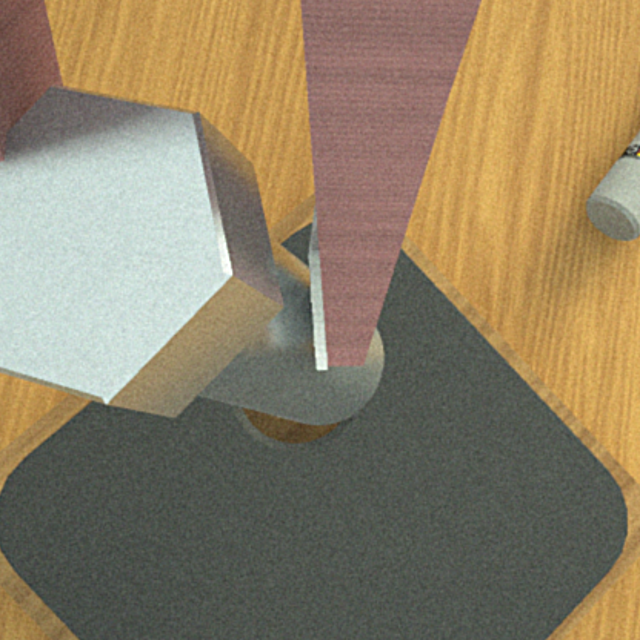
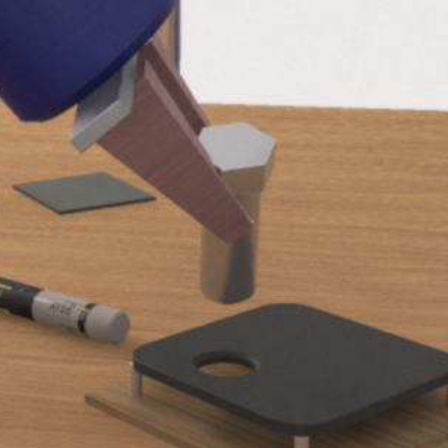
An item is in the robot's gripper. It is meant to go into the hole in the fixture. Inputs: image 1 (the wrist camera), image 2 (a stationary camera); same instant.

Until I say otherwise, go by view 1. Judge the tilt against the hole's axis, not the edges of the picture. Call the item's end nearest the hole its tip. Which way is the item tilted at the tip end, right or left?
Right
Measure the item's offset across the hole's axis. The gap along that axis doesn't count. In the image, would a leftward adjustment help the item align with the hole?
Yes
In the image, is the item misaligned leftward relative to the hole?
No
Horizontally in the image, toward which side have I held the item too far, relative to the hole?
The right.
